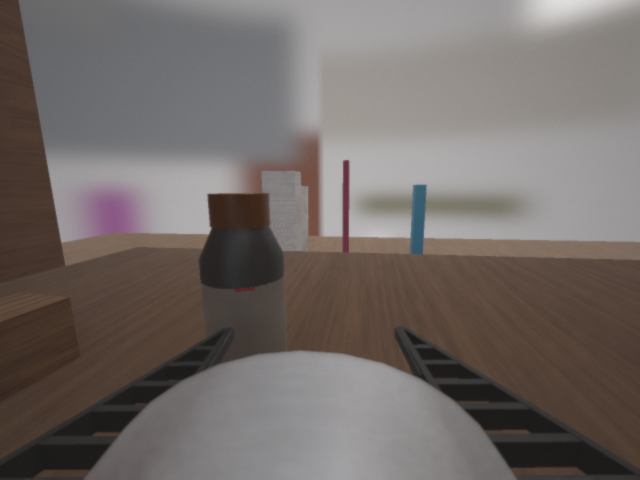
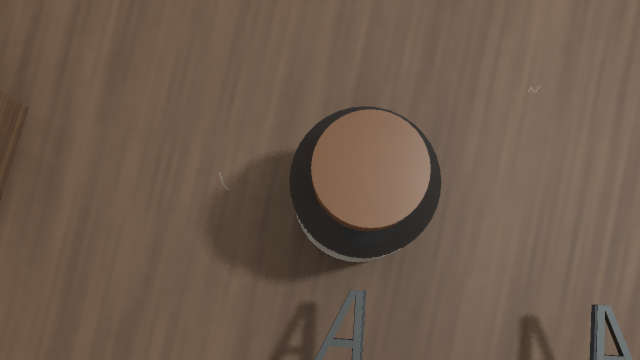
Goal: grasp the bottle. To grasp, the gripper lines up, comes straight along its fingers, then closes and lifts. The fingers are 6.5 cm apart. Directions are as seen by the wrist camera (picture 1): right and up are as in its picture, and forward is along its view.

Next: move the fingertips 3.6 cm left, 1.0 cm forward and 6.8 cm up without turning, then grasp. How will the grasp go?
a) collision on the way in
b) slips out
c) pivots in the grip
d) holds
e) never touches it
e

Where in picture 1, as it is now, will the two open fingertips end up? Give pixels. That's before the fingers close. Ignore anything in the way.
(158, 171) and (305, 170)

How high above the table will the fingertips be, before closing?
11.0 cm

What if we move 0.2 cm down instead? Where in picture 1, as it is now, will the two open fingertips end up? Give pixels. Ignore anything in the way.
(234, 337) and (394, 335)

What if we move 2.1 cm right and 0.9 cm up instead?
(284, 311) and (445, 310)

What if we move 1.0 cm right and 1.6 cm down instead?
(259, 370) and (419, 369)

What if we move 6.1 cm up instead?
(234, 182) and (394, 181)
